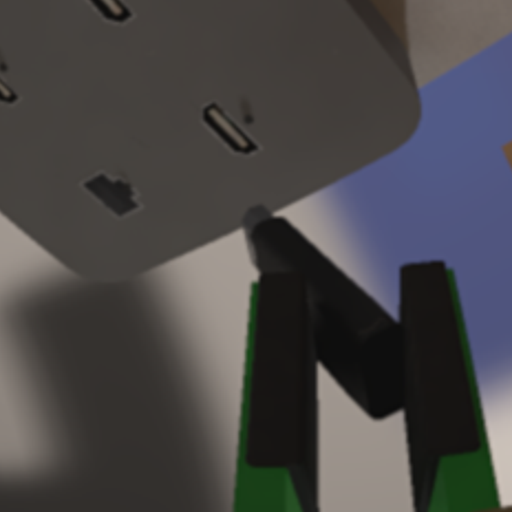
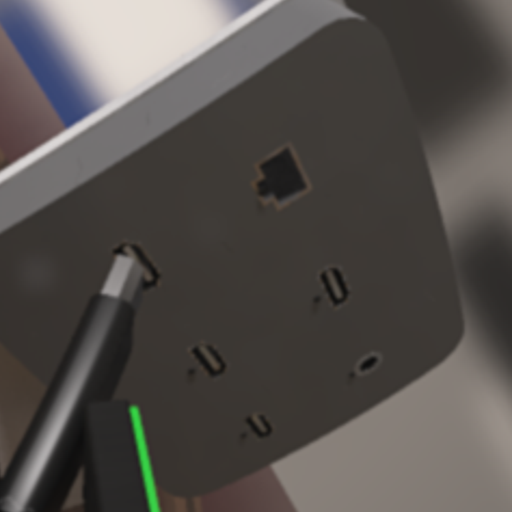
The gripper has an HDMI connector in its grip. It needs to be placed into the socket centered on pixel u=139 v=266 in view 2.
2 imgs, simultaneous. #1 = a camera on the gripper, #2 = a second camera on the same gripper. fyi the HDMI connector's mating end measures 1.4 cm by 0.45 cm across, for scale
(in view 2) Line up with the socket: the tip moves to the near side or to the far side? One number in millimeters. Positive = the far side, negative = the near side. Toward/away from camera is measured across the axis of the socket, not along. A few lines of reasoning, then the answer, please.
View 2: tip at (131,280), socket at (139,266)
View 1: tip at (256,238), socket at (227,130)
Let g be the gap along the axis, d the offset away from view 2's camera, and s the offset to the right in view 2
s ≈ -2.2 mm
In view 2 it looks 2.0 mm out along the axis: 0.64 g + 0.76 d + 0.01 s = 2.0
In view 1 it looks 19.6 mm out along the axis: 0.63 g - 0.66 d + 0.4 s = 19.6
Solving: g = 18.8 mm, d = -13.1 mm
Answer: 13.1

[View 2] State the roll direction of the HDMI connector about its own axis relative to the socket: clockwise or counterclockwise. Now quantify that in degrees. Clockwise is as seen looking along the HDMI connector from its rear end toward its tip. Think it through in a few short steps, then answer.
Across its tip, its midline runs from (118,277) to (143,284)
Matched to the socket, that would run from (120,281) to (141,279)
So it's rolled about 31° clockwise
Answer: 31 degrees clockwise

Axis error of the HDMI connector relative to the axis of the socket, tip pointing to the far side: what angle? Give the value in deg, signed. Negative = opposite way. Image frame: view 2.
-9

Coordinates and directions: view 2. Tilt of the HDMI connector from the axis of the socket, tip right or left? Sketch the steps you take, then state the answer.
Tip at (131,280)
30 mm back along its center line: (63,434)
If it were straight, that would be at (167,415)
The difference has a component of 110.1 px left
At about 7.05 px/mm, that's 110.1 / 7.05 = 15.6 mm
Its rear end leans asin(15.6 / 30) = 31° that way, so its tip points right
Answer: Right

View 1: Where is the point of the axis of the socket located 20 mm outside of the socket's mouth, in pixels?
(216,199)

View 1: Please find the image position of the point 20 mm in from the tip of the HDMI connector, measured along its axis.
(302,288)

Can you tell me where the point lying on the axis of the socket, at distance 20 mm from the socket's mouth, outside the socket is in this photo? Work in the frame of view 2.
(159,331)

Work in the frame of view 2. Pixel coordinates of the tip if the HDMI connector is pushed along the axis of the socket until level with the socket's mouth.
(113,221)

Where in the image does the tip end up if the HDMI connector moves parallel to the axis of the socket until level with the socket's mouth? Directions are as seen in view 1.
(262,173)

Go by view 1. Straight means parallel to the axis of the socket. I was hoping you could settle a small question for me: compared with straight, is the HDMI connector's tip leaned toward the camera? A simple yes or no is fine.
No

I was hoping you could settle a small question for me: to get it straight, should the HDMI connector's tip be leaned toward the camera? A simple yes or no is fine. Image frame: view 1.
Yes
